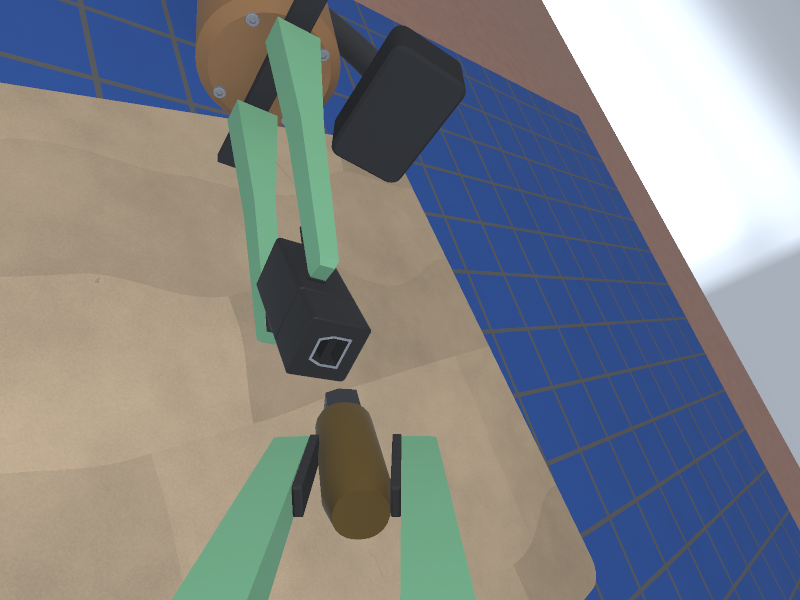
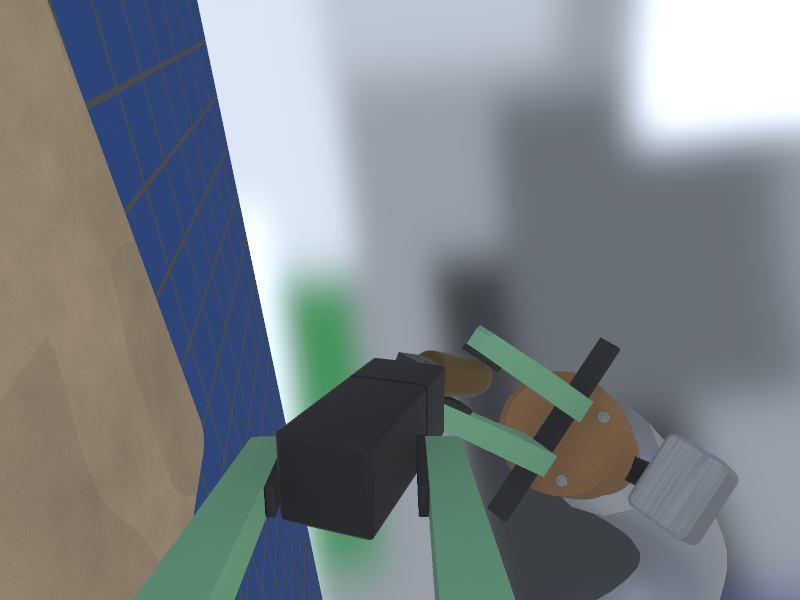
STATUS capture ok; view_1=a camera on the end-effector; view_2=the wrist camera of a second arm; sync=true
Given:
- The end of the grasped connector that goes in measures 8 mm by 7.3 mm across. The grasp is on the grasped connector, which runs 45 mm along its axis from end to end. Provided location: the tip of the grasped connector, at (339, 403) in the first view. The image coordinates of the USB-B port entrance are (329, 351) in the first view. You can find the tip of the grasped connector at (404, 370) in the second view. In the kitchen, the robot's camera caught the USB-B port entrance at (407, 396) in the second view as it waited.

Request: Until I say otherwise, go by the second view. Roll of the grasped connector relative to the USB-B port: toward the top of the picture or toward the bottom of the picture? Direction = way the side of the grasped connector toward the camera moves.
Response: down
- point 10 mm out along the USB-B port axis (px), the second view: (421, 381)
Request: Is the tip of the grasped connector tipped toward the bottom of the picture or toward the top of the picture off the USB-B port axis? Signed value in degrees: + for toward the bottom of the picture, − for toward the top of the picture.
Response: -18.8
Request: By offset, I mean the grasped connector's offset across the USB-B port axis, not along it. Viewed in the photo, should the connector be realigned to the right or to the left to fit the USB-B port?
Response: Right
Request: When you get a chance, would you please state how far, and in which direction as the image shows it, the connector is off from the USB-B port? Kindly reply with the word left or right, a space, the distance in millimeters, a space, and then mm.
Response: left 5.5 mm
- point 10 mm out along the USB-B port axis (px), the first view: (340, 377)
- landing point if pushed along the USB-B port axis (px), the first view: (324, 369)
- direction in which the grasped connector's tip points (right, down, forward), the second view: [-0.54, -0.15, -0.83]
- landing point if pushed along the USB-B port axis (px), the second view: (385, 388)
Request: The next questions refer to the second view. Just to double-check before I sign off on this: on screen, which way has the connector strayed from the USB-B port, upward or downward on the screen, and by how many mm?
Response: Upward, 1.2 mm
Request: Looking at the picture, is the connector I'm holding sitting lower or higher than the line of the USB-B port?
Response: higher
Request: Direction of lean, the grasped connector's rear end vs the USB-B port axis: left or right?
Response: right
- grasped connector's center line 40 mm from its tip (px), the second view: (472, 376)
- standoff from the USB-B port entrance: 13.2 mm
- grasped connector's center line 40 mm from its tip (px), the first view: (358, 498)
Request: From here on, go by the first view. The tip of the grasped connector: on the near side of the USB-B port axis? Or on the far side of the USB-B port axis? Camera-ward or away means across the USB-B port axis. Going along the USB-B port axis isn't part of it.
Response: far side
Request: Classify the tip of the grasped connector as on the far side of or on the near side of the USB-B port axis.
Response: far side
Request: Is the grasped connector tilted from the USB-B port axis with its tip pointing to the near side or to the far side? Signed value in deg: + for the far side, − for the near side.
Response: 23.3
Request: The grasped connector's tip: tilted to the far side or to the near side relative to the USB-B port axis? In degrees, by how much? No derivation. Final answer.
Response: far side, 23.3°
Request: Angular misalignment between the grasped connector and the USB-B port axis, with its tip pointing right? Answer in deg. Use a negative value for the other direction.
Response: 4.5
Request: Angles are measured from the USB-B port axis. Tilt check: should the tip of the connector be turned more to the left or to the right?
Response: left
